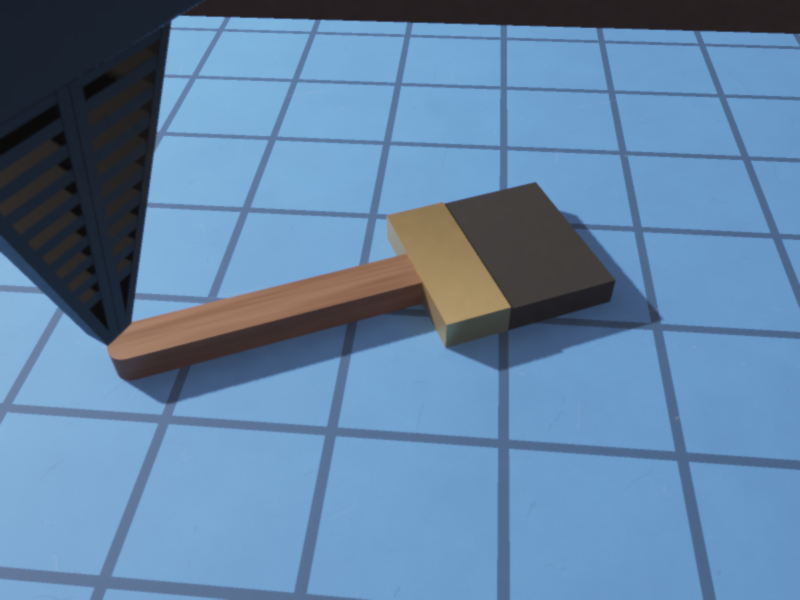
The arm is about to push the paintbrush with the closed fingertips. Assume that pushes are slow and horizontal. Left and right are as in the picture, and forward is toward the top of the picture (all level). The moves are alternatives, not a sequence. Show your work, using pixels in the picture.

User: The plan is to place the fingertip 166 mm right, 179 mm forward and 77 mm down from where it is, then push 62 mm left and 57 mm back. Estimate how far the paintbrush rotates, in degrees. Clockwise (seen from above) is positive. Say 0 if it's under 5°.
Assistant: Center of mass: (421, 276)
Path: (601, 160) to (481, 239)
The line of the push goes through the center of mass.
That leaves almost no lever to turn it.
Answer: 0

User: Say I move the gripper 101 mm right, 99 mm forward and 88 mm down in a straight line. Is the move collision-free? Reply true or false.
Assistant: Path of the gripper's tip: (109, 329) to (475, 294)
Height above the table: 82 mm to -5 mm
After 132 mm, a finger hits the paintbrush at (437, 297).
Answer: false

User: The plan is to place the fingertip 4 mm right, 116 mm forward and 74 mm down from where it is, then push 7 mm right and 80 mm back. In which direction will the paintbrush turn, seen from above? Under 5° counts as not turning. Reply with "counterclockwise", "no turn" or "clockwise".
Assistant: Center of mass: (421, 276)
Path: (243, 246) to (230, 397)
Looking along the push, its line passes 73 mm right of the center of mass.
Pushing on the right turns it counterclockwise.
Answer: counterclockwise

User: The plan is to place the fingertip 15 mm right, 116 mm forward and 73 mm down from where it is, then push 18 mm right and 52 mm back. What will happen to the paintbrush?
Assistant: Center of mass: (421, 276)
Path: (270, 244) to (302, 335)
Looking along the push, its line passes 53 mm right of the center of mass.
Pushing on the right turns it counterclockwise.
Answer: It slides, and turns counterclockwise by about 20° (seen from above).

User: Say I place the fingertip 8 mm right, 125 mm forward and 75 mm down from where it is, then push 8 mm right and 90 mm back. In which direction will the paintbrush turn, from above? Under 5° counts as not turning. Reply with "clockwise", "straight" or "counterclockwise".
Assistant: Center of mass: (421, 276)
Path: (256, 234) to (245, 403)
Looking along the push, its line passes 67 mm right of the center of mass.
Pushing on the right turns it counterclockwise.
Answer: counterclockwise
